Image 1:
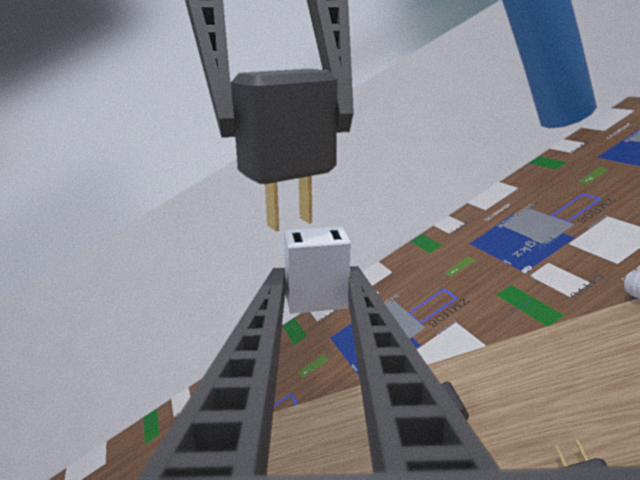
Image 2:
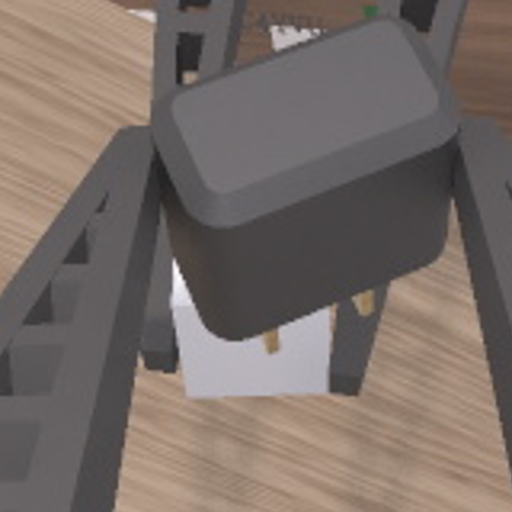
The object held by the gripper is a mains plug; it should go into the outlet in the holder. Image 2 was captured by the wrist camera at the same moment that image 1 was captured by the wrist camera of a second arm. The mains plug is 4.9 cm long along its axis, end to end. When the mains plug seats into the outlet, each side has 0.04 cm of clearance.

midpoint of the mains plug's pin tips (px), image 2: [310, 314]
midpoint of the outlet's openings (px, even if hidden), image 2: [250, 260]
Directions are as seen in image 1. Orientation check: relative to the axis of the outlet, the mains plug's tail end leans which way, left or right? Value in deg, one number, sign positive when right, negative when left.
-1
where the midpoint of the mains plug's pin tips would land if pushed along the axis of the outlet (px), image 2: [310, 316]
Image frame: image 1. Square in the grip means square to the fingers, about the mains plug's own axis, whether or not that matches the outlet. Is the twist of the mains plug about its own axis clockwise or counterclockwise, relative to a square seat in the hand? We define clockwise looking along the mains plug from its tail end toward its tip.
counterclockwise
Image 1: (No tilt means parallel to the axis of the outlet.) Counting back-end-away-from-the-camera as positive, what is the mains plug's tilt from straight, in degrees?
5 degrees
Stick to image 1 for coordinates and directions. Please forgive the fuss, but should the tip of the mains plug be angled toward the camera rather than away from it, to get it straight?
No
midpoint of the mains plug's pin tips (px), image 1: [289, 225]
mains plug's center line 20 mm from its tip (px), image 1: [287, 167]
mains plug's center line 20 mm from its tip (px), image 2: [308, 239]
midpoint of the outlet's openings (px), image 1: [316, 236]
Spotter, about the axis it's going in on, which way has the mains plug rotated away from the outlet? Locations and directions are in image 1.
Counterclockwise
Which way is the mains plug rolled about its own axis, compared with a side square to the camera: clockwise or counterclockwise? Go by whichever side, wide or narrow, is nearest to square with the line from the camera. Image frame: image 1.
counterclockwise
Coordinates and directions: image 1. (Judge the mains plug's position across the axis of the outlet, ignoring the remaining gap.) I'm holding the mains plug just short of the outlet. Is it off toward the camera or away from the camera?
It's off away from the camera.
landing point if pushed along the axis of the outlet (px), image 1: [290, 226]
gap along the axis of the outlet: 0.0005 m
